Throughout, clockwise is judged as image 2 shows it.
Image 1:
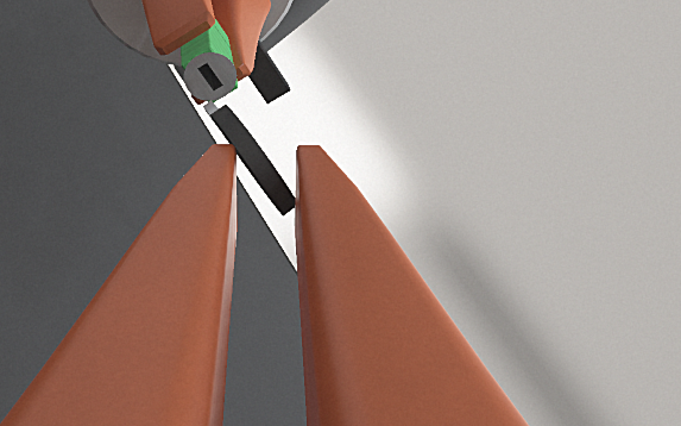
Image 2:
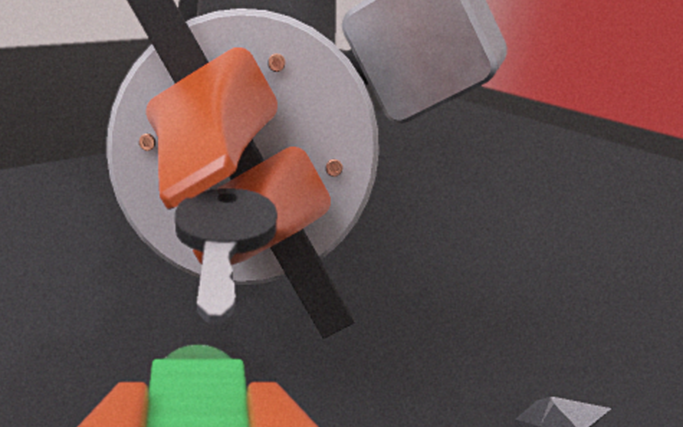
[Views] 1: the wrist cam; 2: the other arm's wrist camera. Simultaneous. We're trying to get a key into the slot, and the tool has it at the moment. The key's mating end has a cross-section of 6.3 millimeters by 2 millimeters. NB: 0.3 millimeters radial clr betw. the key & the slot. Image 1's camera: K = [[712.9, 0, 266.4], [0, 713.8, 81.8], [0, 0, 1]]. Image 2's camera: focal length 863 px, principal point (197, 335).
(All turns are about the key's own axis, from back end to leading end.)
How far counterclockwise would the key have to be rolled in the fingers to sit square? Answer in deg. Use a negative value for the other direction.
33
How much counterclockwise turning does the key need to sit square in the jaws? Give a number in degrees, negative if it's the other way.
33
